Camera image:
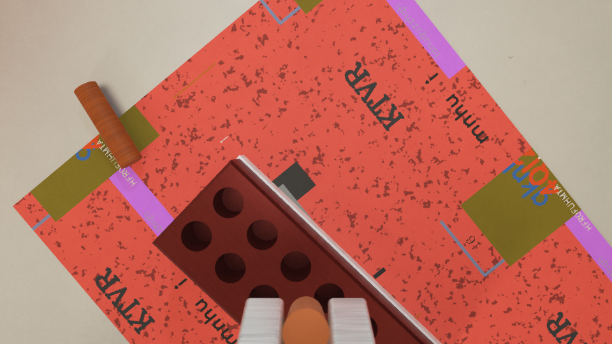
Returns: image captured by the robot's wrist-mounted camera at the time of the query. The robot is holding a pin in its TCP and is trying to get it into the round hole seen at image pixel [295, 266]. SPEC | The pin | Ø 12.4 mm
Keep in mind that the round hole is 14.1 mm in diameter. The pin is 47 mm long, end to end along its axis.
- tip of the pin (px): (306, 313)
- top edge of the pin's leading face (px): (306, 296)
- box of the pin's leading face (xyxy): [289, 296, 323, 331]
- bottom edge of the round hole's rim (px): (295, 281)
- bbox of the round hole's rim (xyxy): [280, 251, 311, 281]
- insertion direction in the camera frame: [0.00, -0.05, 1.00]
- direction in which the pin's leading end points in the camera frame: [0.00, 0.19, 0.98]
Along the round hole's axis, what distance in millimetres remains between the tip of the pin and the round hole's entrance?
Unclear from nearly end-on: probably 40 to 63 mm. A side view would settle it.
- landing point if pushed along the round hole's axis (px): (306, 280)
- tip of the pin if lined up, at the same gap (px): (293, 297)
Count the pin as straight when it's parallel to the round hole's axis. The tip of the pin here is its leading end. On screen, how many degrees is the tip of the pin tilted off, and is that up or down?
14°, down
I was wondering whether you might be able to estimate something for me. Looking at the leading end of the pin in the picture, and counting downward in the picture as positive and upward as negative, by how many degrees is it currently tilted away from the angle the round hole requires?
+14°
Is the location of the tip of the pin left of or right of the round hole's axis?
right
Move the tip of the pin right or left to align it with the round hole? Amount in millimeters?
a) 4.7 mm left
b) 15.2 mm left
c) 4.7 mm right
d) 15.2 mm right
a
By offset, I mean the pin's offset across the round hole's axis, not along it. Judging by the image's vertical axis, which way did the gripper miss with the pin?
Down
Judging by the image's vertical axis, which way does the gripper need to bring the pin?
Up
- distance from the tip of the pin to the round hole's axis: 7.8 mm
